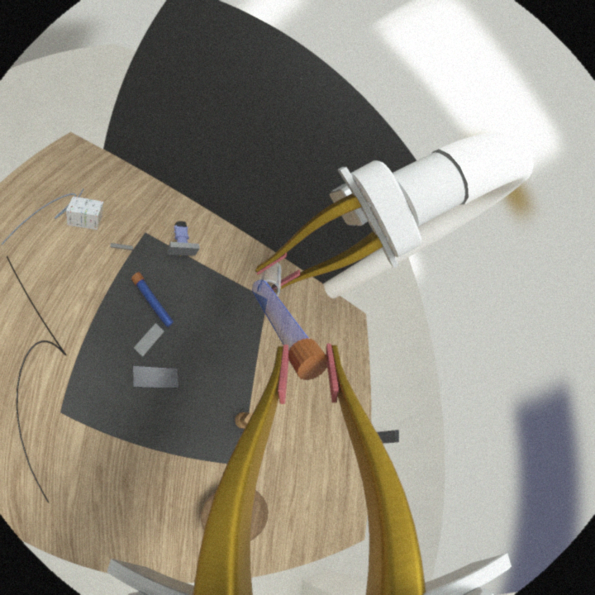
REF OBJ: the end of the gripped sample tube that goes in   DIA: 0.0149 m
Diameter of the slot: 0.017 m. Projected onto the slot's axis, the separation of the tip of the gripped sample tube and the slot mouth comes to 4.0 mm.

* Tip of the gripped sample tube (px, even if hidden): [259, 287]
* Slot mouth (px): [268, 290]
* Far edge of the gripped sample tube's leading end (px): [259, 294]
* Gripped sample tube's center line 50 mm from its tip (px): [279, 316]
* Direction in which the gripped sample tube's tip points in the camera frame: [-0.40, -0.45, 0.80]
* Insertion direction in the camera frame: [-0.04, -0.50, 0.86]
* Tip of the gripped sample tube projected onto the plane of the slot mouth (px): [260, 285]
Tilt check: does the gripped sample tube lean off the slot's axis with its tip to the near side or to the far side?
Far side
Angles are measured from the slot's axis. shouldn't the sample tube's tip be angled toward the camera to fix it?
yes
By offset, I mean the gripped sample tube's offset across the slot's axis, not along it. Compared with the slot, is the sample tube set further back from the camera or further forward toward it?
Further forward
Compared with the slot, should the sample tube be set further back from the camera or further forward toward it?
Further back
